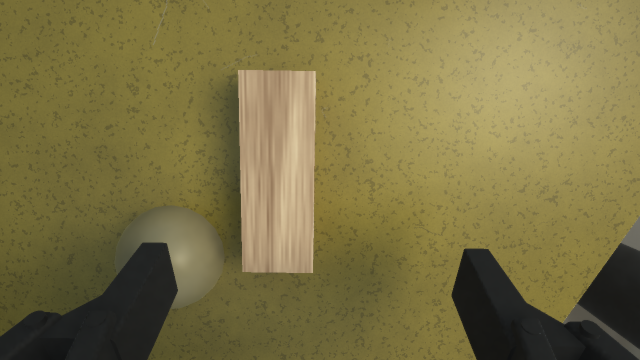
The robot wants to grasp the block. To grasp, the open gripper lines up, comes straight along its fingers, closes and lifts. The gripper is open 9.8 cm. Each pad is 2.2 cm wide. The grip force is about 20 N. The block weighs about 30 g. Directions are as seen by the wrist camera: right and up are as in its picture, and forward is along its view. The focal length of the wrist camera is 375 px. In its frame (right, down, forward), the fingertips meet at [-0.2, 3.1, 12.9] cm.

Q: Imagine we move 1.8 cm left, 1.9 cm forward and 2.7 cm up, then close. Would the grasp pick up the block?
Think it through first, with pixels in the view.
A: Open fingertips: [145, 188] and [394, 193]
Their height above the table: 1.6 cm
Way in: clear.
The fingers overlap it by 1.2 cm from their tips.
Width at the pads: 2.7 cm
Once gripped, the pads press on it head-on.
Weight: about 30 g
Center of mass: [280, 171]
The pads can hold that.
Answer: Yes
